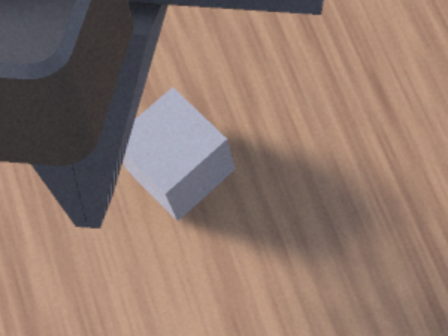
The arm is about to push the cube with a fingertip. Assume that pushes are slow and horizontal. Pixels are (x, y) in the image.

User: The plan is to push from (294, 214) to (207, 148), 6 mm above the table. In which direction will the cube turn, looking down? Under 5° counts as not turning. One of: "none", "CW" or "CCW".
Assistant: CCW
